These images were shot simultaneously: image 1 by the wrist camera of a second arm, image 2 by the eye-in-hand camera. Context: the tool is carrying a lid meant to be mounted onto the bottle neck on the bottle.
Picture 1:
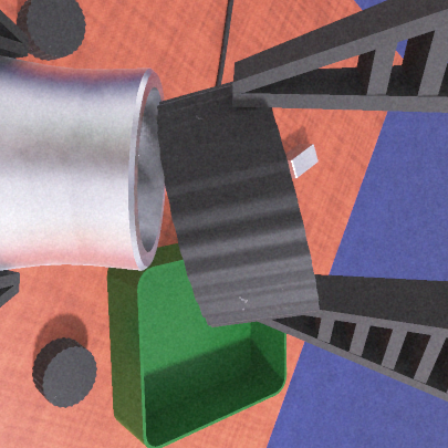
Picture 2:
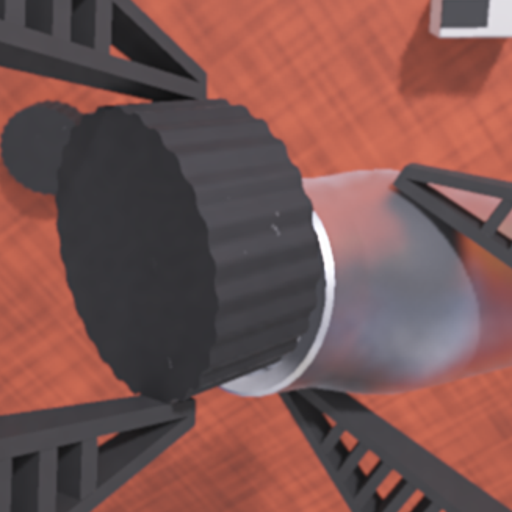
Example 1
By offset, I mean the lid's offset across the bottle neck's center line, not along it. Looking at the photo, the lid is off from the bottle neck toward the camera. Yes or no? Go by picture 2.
Yes
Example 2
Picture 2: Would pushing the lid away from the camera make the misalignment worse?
No
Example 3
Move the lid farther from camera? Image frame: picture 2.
Yes
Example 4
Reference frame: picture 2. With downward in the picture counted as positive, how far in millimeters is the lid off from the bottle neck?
-7.1 mm
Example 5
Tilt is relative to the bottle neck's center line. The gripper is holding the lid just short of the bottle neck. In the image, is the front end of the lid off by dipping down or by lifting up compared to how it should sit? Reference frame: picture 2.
up
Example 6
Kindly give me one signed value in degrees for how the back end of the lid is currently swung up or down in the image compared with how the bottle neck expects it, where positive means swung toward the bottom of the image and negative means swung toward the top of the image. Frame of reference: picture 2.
+13°
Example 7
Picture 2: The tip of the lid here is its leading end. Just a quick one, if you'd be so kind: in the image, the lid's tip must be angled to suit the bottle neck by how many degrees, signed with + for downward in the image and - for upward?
+13°
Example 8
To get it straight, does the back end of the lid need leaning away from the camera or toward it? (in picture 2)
Toward the camera
